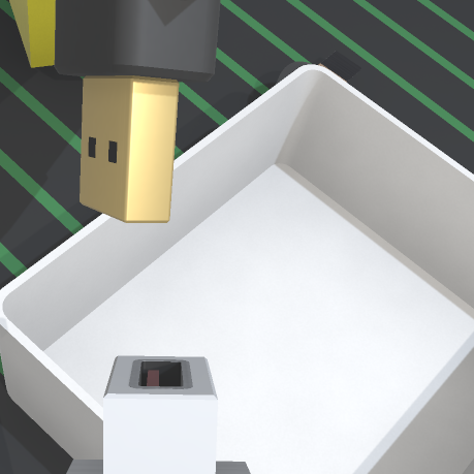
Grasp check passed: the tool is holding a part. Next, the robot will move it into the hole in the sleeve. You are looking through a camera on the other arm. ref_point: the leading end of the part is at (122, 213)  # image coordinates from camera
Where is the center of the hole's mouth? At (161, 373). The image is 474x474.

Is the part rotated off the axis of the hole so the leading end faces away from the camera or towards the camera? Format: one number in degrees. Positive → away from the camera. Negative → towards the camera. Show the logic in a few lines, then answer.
If it were straight, the part would be seen about 89° from end-on
It's seen about 82° from end-on
Its tail end leans 89 - 82 = 7° towards the camera, so its leading end points away from the camera
Final answer: 7
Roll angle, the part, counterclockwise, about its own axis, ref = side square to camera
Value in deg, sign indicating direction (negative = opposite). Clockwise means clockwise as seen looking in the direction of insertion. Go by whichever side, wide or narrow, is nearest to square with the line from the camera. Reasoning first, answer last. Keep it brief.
Across its leading end, its midline runs from (99, 212) to (143, 213)
Square to the camera, that would run from (98, 211) to (145, 214)
So it's rolled about 23° counterclockwise
Final answer: 23
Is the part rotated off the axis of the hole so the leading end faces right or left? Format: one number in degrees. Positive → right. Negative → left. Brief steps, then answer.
Leading end at (122, 213)
10 mm back along its center line: (127, 101)
If it were straight, that would be at (122, 101)
The difference has a component of 5.1 px right
At about 11.03 px/mm, that's 5.1 / 11.03 = 0.5 mm
Its tail end leans asin(0.5 / 10) = 3° that way, so its leading end points left
Final answer: -3
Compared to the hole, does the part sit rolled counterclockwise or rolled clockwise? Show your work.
Across its leading end, its midline runs from (99, 212) to (143, 213)
Matched to the hole, that would run from (98, 211) to (145, 214)
So it's rolled about 25° counterclockwise
Final answer: Counterclockwise
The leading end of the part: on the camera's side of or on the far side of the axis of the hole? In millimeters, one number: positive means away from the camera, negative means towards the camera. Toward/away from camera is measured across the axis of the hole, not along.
-10.6
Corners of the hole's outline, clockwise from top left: (141, 361), (181, 361), (183, 387), (138, 386)
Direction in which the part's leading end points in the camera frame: [-0.07, 0.94, 0.32]
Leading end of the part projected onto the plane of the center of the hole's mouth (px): (121, 397)
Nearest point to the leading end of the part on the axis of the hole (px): (163, 211)
